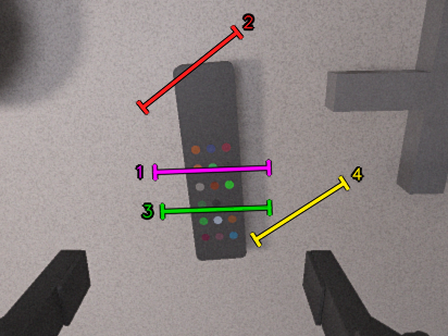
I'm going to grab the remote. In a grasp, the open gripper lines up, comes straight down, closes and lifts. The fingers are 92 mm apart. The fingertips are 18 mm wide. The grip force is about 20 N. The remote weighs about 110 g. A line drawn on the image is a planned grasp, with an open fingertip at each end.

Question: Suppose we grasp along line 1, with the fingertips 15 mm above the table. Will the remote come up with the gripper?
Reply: Yes.
